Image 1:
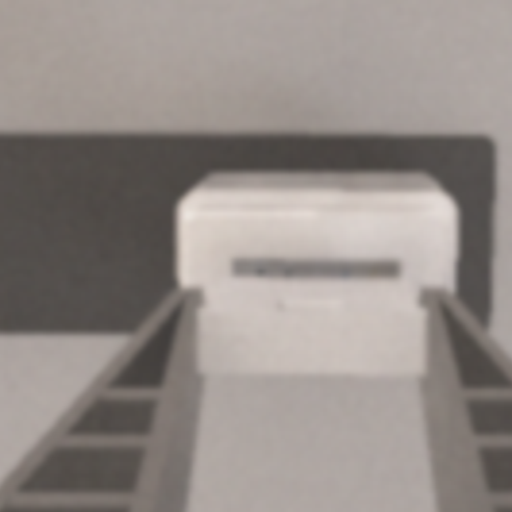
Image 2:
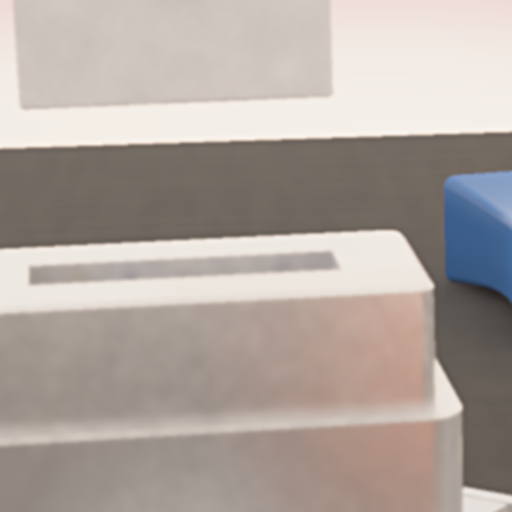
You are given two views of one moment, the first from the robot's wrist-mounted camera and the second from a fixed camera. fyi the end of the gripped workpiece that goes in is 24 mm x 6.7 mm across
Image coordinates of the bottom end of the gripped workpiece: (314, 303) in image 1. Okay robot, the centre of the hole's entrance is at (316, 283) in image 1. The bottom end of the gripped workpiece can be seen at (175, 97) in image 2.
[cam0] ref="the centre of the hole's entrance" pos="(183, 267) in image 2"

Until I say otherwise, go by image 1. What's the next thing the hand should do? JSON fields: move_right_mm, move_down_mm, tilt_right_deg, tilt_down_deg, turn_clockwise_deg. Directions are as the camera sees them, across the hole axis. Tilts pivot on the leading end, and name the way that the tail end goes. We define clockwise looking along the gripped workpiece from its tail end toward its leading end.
{"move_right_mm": 0.0, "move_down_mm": -0.1, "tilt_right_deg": 0, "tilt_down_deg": 0, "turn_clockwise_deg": 0}

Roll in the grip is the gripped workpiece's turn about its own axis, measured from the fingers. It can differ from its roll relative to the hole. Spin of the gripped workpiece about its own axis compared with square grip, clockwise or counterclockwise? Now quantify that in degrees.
0°
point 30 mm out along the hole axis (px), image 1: (312, 329)
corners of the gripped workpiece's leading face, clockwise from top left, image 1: (222, 277), (406, 278), (405, 328), (223, 327)
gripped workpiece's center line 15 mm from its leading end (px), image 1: (312, 327)
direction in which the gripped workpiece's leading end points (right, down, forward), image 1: [0.02, -0.20, 0.98]
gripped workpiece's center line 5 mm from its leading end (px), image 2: (172, 32)
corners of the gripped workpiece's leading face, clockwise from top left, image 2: (20, 96), (324, 84), (333, 98), (19, 111)
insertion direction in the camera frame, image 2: [0.02, 0.96, 0.29]
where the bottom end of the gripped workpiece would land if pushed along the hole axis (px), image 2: (183, 267)
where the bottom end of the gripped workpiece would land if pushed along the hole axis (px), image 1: (316, 284)
